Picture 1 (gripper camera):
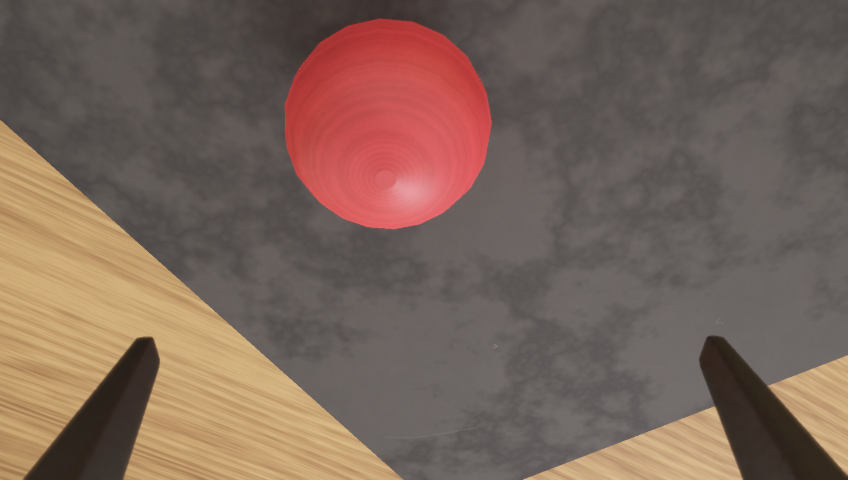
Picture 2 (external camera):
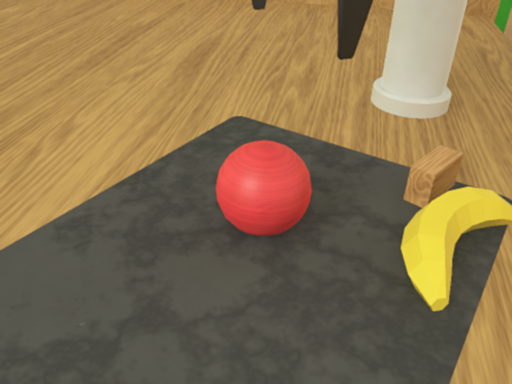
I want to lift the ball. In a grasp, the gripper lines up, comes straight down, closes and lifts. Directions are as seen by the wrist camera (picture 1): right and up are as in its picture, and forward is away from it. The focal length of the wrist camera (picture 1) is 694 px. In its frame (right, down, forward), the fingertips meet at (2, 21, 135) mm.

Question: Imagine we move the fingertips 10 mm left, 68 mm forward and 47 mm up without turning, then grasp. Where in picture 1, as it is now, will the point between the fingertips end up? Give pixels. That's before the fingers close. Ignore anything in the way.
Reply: (393, 150)

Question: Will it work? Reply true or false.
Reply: false
